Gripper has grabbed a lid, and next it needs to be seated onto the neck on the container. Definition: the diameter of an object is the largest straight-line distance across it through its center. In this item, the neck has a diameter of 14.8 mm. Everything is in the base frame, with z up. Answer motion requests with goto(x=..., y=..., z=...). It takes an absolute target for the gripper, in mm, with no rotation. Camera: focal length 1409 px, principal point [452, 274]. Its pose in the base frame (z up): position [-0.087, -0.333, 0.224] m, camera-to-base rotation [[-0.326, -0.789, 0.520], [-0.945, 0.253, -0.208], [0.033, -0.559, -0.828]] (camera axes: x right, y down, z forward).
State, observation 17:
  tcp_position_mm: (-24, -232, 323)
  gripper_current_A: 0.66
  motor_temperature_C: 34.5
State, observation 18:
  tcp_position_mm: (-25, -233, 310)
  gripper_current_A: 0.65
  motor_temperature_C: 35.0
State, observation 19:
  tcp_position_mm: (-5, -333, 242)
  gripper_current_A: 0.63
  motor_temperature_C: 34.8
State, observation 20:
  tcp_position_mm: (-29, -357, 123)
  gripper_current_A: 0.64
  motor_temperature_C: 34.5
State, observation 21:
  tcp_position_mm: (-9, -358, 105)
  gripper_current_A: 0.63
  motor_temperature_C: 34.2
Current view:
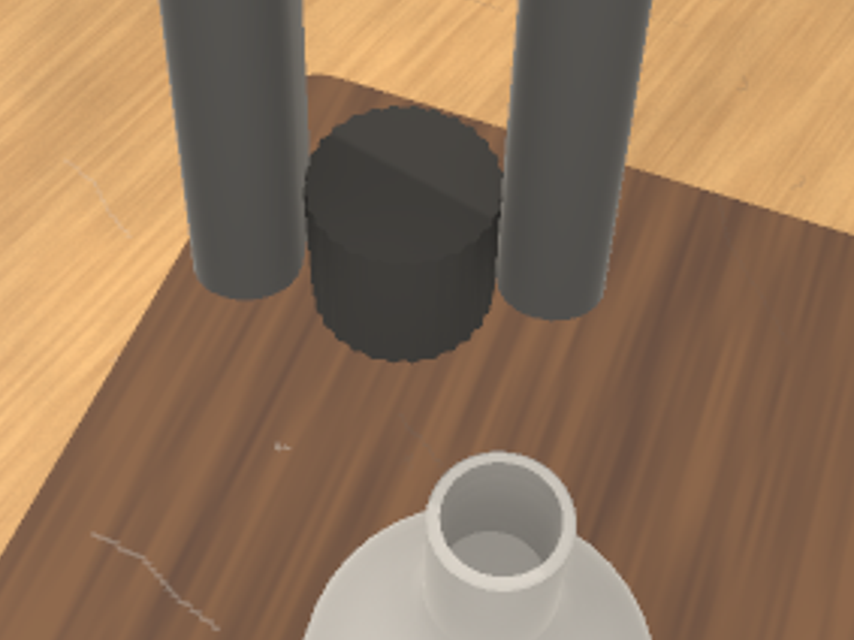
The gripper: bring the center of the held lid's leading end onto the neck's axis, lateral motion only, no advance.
goto(x=-38, y=-359, z=105)
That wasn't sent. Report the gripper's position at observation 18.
(-25, -233, 310)
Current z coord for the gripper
105
